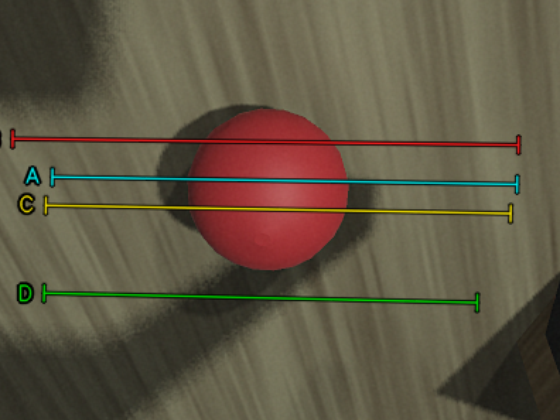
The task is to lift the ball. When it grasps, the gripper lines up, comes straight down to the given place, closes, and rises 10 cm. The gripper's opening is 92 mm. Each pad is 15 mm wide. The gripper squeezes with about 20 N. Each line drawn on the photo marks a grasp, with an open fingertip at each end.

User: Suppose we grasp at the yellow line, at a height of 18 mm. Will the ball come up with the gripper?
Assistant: Yes.
